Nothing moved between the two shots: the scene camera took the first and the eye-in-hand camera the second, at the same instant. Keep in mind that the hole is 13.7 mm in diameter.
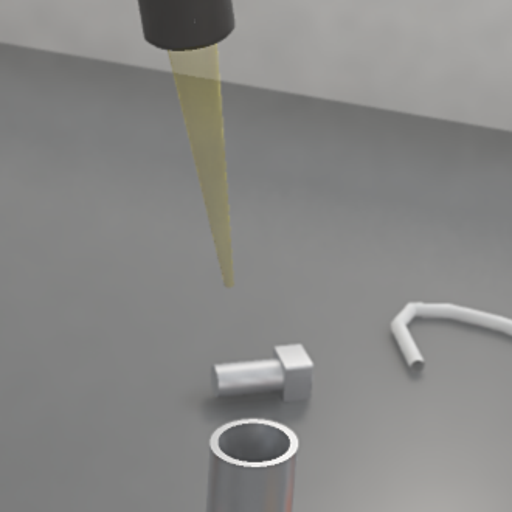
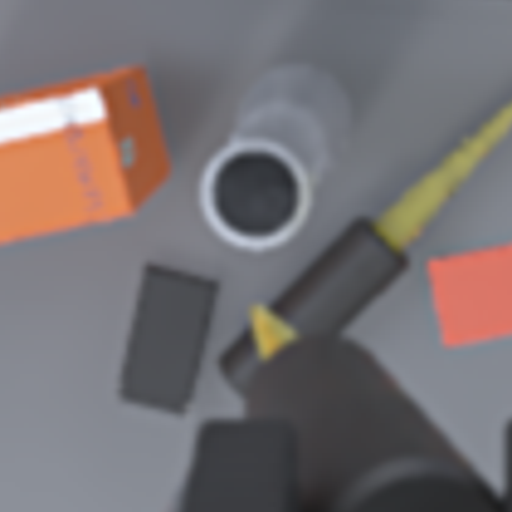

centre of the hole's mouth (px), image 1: [254, 442]
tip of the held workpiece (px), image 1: [229, 285]
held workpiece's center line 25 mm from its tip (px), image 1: [211, 168]
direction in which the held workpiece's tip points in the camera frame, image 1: [0.06, 0.91, 0.41]
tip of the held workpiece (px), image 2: [256, 310]
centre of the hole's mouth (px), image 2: [255, 194]
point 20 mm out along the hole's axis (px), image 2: [242, 217]
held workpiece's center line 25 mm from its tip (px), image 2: [282, 350]
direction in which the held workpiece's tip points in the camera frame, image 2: [-0.22, -0.23, 0.95]
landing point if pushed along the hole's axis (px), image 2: [272, 268]
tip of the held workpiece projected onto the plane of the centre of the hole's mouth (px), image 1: [221, 414]
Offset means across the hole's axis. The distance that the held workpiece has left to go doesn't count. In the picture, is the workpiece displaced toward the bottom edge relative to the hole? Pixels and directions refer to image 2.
Yes
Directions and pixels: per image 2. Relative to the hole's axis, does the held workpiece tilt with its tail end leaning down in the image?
no
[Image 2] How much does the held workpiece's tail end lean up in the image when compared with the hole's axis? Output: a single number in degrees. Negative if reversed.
2
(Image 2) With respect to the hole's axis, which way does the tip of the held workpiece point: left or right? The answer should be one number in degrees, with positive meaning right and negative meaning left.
-12
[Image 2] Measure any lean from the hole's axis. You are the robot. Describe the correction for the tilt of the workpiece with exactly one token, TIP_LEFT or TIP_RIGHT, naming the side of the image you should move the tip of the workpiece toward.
TIP_RIGHT
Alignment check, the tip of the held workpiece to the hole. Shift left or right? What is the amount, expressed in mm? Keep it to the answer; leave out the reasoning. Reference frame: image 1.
6.6 mm right
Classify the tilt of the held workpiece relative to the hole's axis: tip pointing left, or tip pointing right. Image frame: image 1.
right
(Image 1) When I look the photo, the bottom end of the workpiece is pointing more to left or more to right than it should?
right
